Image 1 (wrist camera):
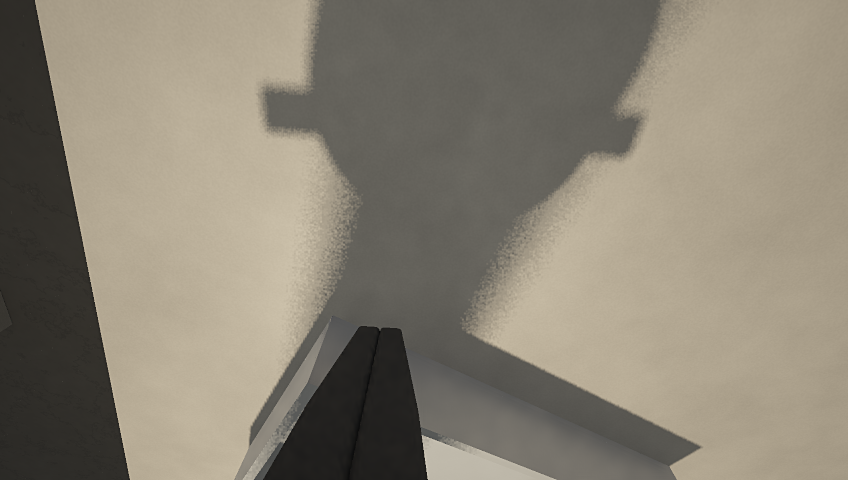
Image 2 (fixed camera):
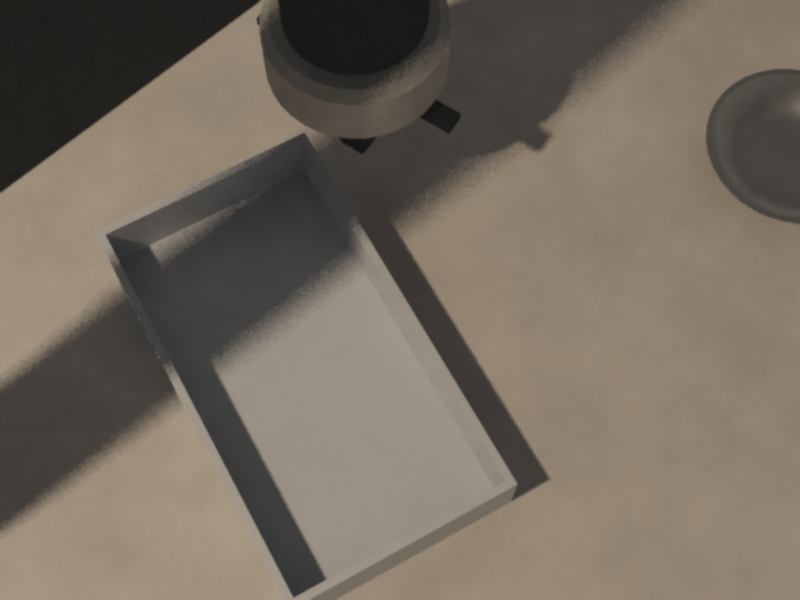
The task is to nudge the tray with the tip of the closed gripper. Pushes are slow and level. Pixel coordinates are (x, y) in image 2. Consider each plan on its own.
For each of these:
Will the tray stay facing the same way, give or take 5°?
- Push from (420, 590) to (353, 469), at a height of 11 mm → Yes.
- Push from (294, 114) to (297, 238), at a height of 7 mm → Yes.
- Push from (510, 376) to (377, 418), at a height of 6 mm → No.
